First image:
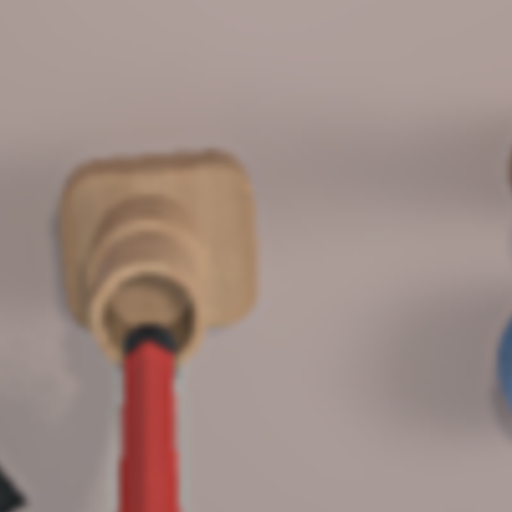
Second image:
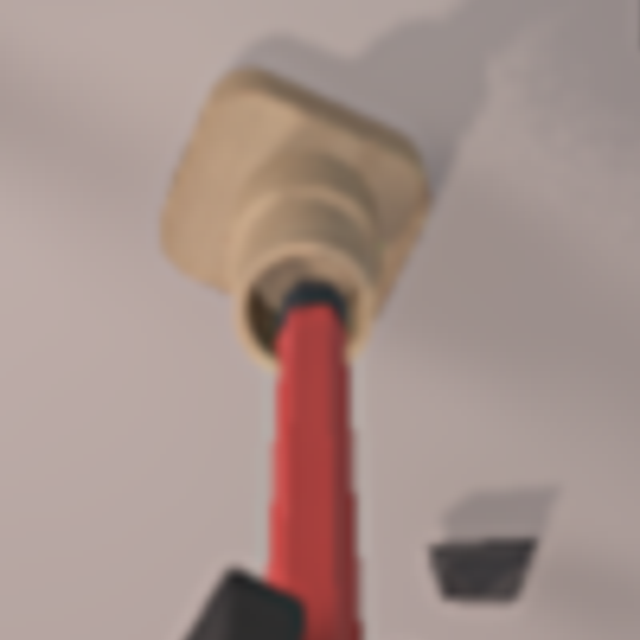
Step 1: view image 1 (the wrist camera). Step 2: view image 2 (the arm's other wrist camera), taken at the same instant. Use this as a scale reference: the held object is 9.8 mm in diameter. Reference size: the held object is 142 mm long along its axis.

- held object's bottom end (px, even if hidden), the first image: (149, 346)
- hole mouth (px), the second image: (304, 312)

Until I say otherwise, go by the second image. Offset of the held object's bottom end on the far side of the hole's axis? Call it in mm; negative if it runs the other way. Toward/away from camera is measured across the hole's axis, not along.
-2.7
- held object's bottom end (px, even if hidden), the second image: (313, 307)

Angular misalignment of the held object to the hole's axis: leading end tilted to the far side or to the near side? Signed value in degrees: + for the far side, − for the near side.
0
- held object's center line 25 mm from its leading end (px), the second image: (313, 363)
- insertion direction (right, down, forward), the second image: [0.00, -0.45, 0.89]
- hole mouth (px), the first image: (149, 320)
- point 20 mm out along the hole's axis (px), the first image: (148, 352)
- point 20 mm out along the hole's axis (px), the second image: (303, 356)

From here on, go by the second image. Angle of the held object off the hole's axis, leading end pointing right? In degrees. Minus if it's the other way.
0
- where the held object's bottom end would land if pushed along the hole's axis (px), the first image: (149, 336)
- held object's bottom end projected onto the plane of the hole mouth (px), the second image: (313, 295)
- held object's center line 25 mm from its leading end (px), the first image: (149, 390)
